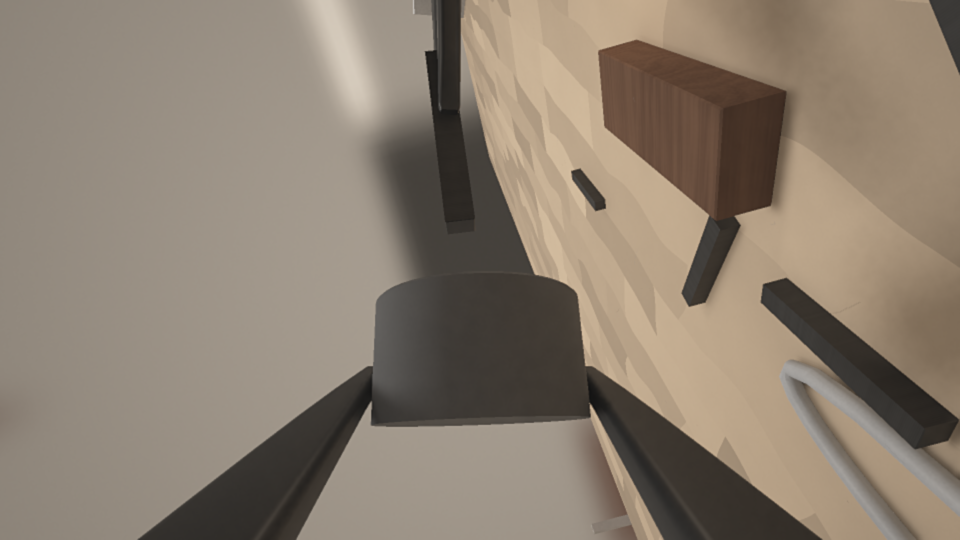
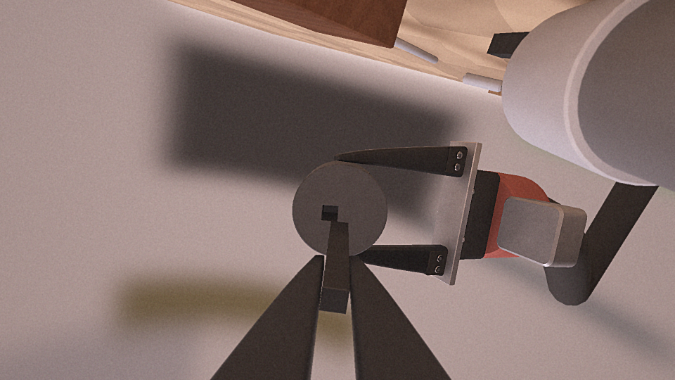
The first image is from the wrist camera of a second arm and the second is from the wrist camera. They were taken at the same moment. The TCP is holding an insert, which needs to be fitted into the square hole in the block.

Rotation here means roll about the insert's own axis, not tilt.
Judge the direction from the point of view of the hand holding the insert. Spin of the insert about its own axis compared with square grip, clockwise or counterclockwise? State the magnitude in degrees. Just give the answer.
6.7° clockwise
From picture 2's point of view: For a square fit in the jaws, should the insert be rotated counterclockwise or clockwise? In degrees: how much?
6.7° counterclockwise
